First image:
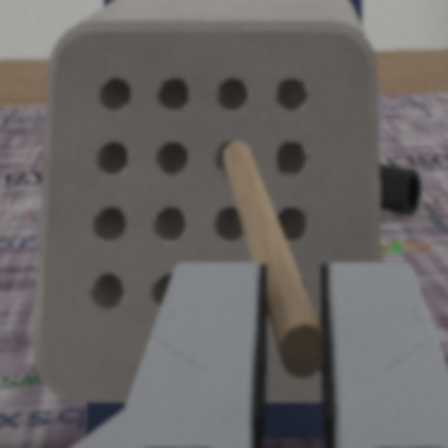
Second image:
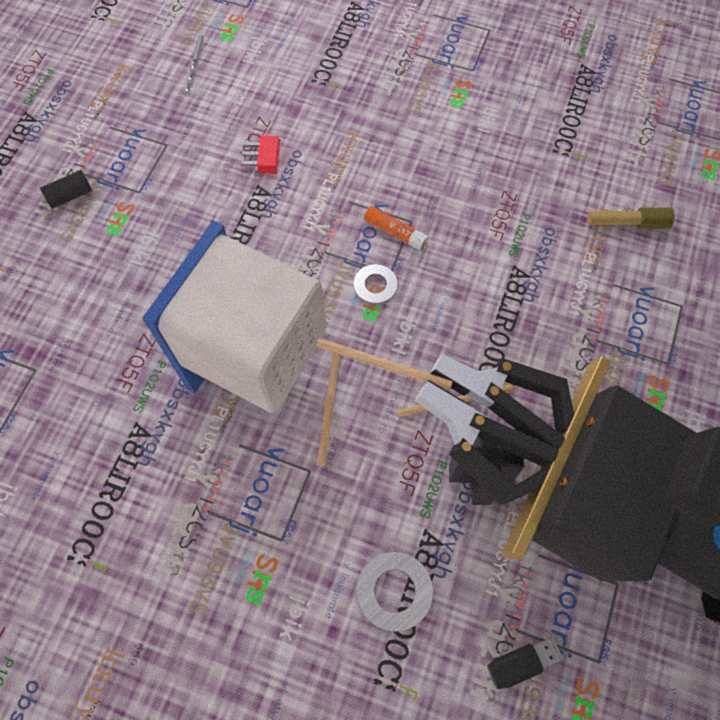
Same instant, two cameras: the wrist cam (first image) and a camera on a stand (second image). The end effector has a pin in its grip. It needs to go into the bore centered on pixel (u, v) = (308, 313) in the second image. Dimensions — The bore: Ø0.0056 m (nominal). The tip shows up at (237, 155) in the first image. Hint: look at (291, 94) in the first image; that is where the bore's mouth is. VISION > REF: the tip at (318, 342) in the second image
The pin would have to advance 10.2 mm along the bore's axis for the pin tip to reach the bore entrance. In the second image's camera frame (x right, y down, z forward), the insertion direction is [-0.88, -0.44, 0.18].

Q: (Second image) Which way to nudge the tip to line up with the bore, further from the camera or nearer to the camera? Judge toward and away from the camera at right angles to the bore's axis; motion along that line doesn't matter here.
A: nearer

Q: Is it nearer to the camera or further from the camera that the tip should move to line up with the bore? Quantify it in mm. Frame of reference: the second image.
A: 4 mm nearer

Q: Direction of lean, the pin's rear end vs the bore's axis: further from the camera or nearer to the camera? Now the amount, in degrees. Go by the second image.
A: 2° further

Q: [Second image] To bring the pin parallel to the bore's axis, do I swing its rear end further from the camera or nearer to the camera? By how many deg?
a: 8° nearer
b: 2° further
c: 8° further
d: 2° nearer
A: d
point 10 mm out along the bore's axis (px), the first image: (291, 107)
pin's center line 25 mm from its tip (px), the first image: (252, 202)
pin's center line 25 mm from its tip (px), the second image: (364, 357)
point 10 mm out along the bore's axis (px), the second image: (326, 321)
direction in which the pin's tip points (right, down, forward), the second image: [-0.94, -0.31, 0.14]
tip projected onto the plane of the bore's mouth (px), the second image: (300, 333)
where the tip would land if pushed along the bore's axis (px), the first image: (240, 139)

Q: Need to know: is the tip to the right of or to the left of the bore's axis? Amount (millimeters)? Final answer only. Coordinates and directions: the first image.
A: 9 mm left

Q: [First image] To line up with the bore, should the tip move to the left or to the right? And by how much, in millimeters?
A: 9 mm right

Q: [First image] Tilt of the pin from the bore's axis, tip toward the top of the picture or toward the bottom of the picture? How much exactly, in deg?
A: 1° down
